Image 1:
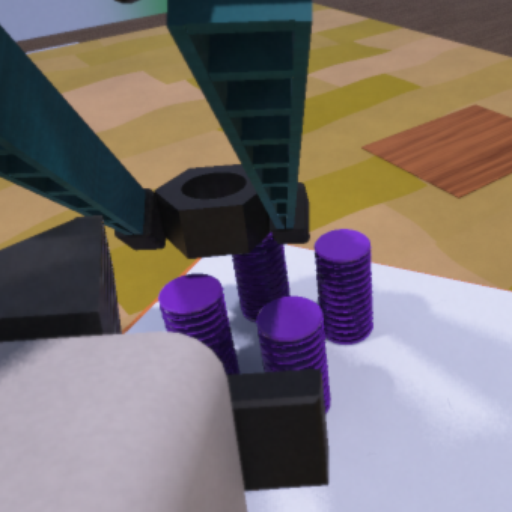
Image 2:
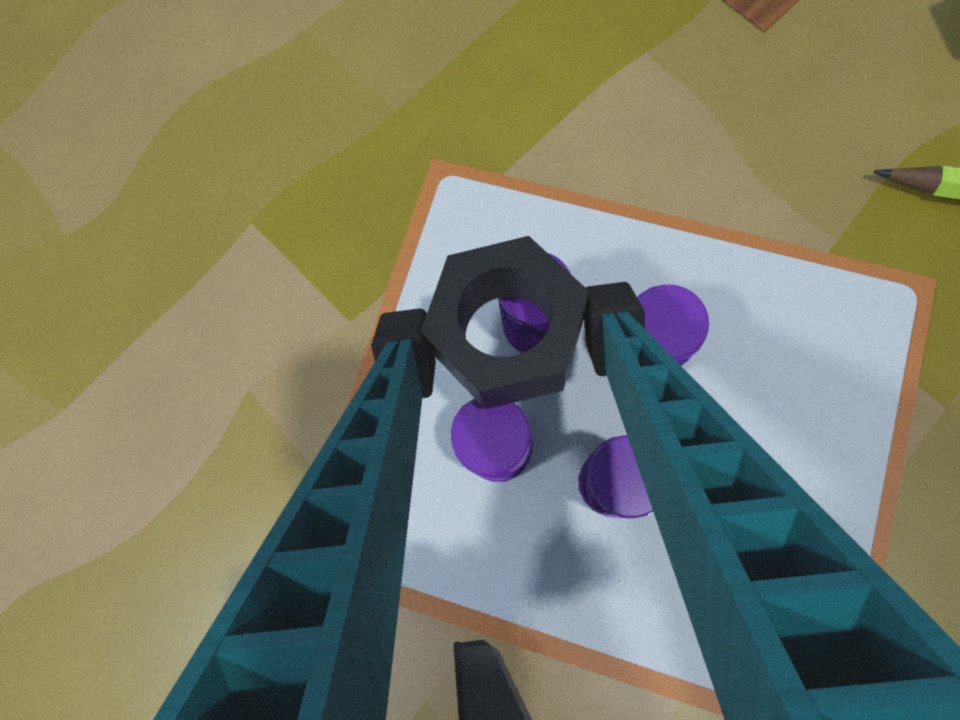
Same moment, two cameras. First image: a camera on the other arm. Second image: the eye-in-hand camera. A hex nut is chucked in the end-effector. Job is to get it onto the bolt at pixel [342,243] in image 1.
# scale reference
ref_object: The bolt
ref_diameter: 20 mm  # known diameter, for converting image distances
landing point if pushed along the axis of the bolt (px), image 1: [225, 249]
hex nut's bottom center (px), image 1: [221, 232]
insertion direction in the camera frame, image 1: [0.03, 0.83, 0.56]
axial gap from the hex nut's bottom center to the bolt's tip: 7 mm
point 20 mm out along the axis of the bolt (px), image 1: [339, 192]
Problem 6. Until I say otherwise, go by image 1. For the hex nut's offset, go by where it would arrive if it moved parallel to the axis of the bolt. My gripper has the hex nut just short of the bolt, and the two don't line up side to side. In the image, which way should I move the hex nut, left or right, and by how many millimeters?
Right, 39 mm
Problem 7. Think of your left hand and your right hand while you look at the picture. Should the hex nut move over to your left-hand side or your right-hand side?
It should move over to the right-hand side.
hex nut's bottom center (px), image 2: [508, 336]
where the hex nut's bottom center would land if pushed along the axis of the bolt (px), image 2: [509, 343]
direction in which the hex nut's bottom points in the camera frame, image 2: [0.09, 0.29, 0.95]
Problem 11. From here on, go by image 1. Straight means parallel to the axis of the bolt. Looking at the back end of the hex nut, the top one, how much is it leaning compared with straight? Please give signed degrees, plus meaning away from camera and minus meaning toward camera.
+4°
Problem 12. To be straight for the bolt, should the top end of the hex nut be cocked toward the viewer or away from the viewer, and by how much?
Toward the viewer, 4°
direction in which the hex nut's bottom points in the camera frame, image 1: [0.03, 0.87, 0.50]
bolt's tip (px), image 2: [669, 320]
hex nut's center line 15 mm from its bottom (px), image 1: [215, 190]
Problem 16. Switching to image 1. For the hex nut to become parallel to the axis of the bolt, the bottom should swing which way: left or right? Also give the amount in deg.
right, 1°
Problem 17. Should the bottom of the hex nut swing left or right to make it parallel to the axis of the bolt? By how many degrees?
right, 1°
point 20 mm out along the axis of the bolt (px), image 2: [687, 295]
